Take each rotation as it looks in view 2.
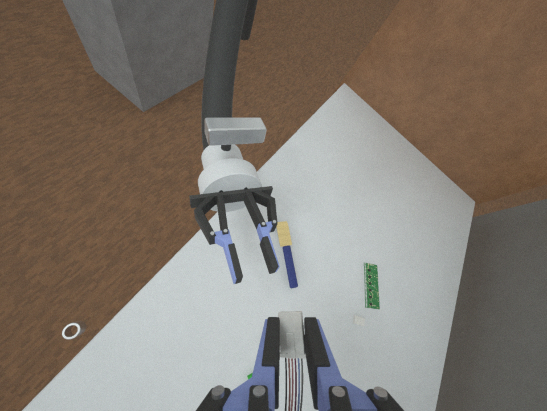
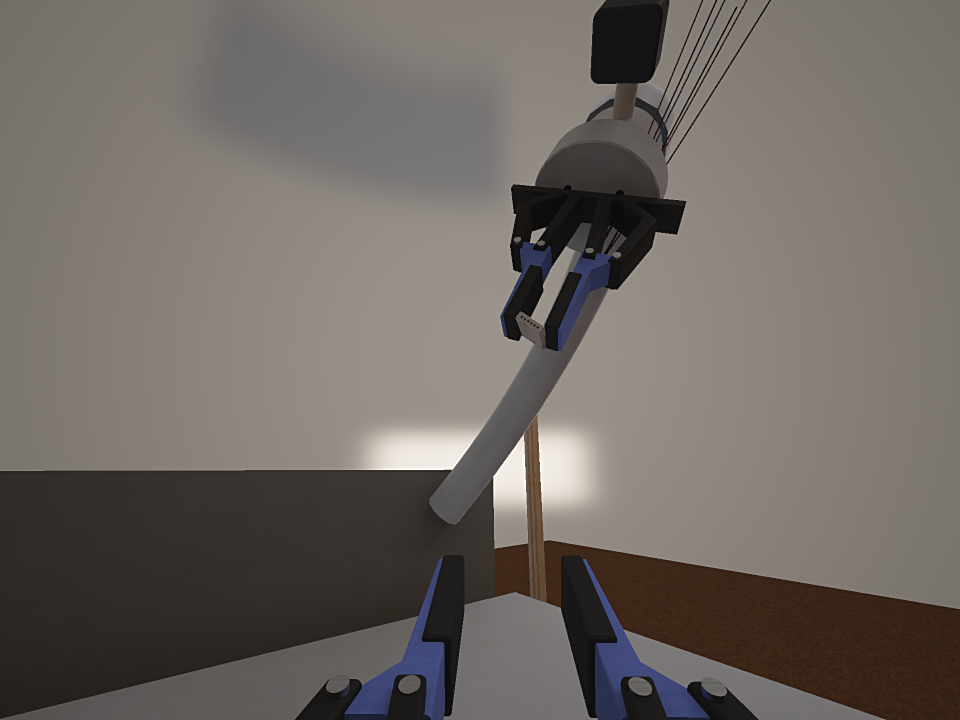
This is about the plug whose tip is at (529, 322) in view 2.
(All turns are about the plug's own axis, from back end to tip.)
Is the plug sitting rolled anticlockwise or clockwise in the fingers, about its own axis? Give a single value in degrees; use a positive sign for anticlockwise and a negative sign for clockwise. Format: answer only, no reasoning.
-19
